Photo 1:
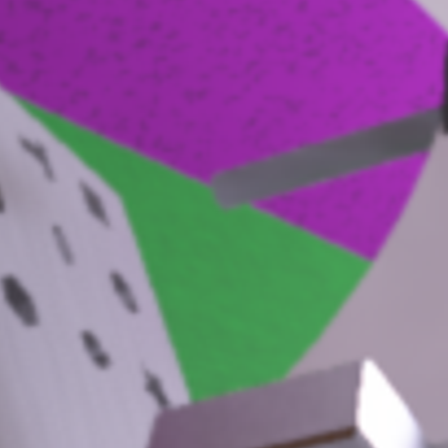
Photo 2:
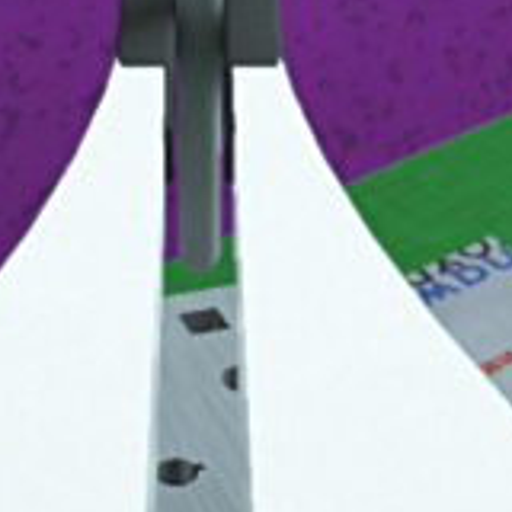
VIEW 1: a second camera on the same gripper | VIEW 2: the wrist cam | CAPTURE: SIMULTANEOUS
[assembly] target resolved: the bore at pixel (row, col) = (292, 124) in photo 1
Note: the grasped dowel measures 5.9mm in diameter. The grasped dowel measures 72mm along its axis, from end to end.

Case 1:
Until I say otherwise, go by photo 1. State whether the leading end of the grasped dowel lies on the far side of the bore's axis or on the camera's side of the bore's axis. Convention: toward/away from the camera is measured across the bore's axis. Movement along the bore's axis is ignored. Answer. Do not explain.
Camera's side
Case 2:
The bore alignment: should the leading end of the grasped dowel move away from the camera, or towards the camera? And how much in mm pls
Away, 4 mm
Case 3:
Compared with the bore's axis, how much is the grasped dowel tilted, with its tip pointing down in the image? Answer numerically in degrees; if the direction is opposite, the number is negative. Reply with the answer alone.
-11.2
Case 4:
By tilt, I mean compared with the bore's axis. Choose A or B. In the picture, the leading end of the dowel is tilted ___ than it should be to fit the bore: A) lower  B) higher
B
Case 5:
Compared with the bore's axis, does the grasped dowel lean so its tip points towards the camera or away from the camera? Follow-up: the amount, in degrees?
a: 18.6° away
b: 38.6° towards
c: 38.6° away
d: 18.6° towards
a
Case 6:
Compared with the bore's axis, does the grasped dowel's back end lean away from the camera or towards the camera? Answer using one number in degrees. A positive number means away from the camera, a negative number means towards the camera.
-18.6
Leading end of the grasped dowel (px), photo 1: (222, 191)
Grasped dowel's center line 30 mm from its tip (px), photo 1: (401, 138)
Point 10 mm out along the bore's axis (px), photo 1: (181, 260)
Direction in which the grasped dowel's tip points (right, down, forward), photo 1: [-0.93, 0.28, 0.23]
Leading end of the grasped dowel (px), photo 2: (199, 256)
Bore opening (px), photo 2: (244, 378)
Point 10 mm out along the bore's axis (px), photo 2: (246, 323)
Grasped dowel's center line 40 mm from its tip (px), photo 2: (199, 57)
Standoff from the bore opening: 21 mm
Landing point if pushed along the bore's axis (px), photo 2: (197, 376)
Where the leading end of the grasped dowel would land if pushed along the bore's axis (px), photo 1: (96, 259)
